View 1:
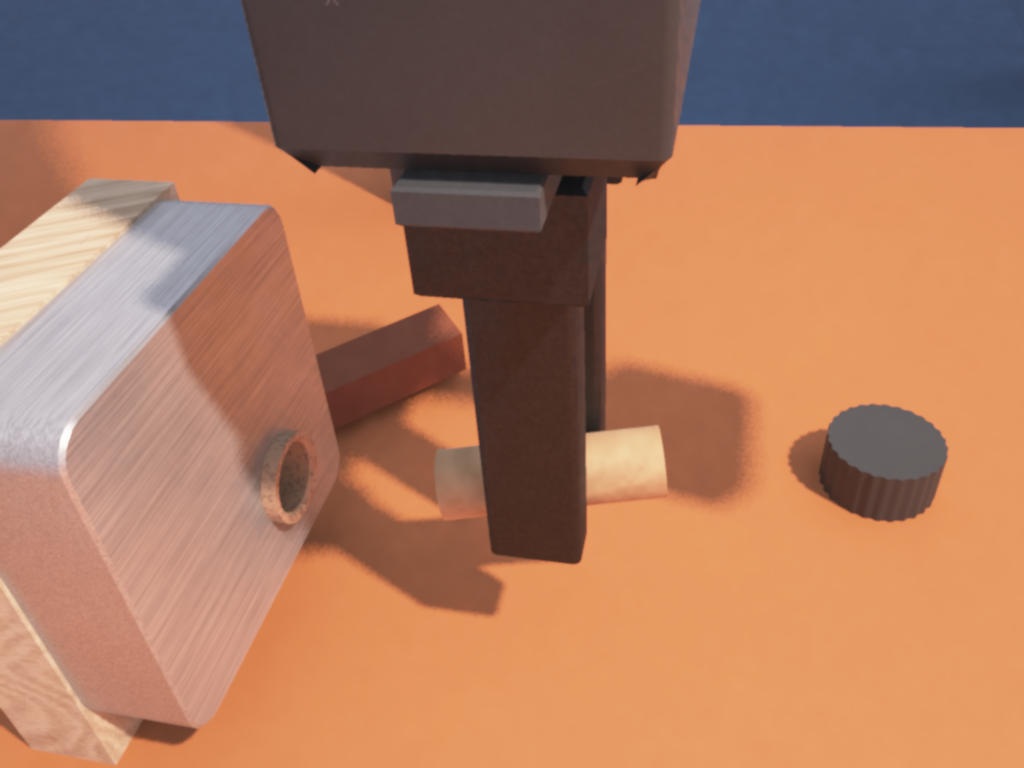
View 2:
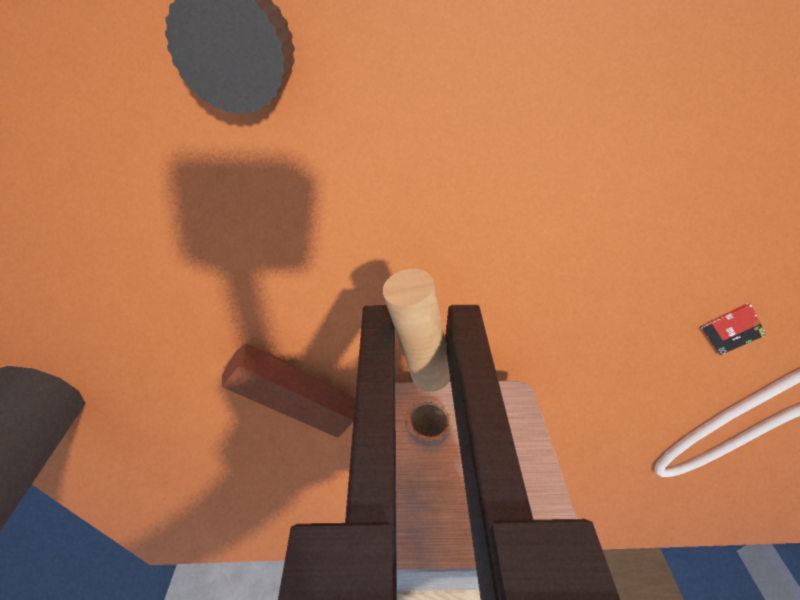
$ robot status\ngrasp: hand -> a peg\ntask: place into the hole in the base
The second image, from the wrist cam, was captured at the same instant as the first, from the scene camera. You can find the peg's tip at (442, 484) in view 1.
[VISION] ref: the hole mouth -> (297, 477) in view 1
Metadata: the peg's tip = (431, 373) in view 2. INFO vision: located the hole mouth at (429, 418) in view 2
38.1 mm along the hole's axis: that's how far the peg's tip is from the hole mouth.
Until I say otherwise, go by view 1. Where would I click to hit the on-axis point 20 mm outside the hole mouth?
(372, 485)
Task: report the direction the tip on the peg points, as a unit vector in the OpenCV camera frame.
[-0.99, 0.11, 0.10]
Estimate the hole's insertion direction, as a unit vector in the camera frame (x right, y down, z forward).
[-0.98, -0.08, 0.20]
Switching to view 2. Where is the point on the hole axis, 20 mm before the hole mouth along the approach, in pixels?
(431, 394)
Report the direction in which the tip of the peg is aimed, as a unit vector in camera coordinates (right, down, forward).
[0.21, 0.68, 0.71]
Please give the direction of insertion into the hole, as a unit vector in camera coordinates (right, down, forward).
[0.00, 0.76, 0.66]
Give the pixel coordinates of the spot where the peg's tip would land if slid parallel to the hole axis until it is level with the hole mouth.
(427, 422)
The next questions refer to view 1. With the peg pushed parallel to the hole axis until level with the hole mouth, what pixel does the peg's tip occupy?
(296, 468)
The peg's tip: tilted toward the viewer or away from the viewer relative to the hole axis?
Toward
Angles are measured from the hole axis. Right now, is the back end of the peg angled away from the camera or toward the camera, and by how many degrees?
Away from the camera, 5 degrees
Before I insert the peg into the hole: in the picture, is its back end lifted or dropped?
Lifted
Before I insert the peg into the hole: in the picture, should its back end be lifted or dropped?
Dropped
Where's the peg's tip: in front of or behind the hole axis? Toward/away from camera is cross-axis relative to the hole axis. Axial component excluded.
In front
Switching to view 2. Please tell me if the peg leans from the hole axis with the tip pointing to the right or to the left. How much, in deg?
11 deg right
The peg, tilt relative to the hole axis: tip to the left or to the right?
Right
